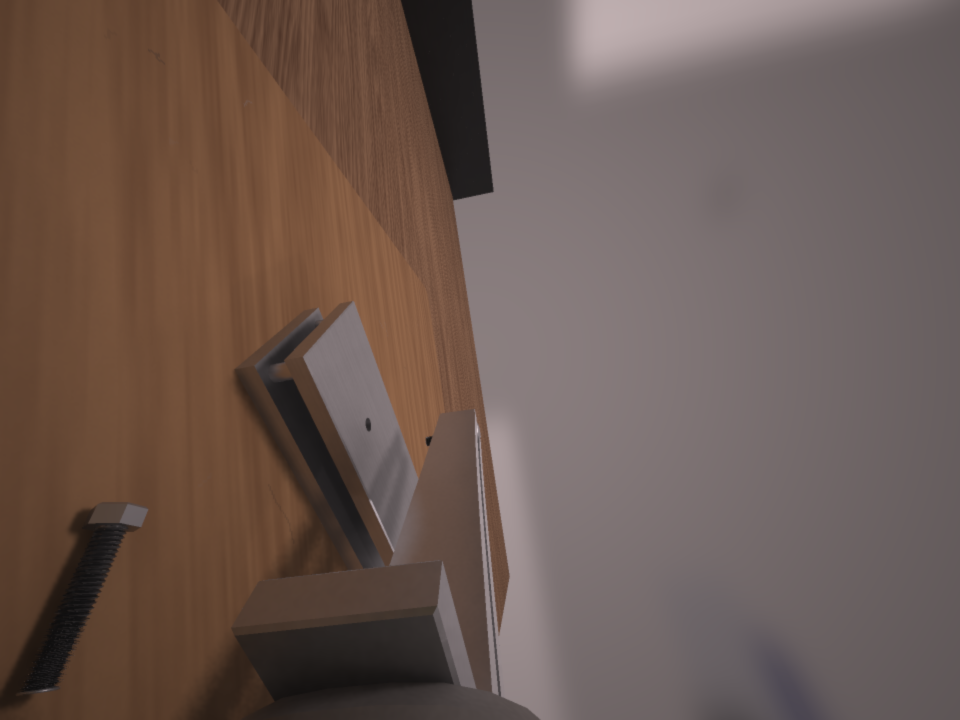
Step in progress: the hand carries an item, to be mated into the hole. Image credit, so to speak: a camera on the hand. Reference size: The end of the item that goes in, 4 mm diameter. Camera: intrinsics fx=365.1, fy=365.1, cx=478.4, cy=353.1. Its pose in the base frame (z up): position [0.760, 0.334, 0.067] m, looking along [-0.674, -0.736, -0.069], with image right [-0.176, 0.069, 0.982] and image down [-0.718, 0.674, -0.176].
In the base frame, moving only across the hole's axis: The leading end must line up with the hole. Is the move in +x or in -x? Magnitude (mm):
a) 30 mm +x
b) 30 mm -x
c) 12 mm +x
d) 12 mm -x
a
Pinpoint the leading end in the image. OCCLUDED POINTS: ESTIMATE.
(426, 441)
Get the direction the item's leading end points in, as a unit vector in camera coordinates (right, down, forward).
[-0.97, 0.22, 0.09]
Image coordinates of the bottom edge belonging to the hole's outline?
(369, 431)
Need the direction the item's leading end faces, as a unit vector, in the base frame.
[-0.05, 0.02, -1.00]
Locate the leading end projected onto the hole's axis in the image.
(401, 419)
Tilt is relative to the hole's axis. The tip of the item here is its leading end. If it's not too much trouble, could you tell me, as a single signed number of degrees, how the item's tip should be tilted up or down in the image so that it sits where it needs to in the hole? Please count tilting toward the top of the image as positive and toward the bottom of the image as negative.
+2°
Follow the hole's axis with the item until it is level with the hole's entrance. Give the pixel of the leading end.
(399, 446)
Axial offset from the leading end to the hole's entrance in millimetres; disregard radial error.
11 mm
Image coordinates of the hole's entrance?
(368, 424)
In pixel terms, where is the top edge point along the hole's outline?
(367, 417)
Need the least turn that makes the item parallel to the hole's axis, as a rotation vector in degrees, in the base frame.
[-1, -3, 0]
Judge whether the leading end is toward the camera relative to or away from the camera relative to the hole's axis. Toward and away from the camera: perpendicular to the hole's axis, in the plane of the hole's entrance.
away
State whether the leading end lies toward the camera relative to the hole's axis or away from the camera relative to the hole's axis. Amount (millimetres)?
away, 30 mm
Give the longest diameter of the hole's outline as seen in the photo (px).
14 px
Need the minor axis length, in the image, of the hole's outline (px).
5 px
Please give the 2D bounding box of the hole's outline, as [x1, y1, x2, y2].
[365, 417, 371, 431]
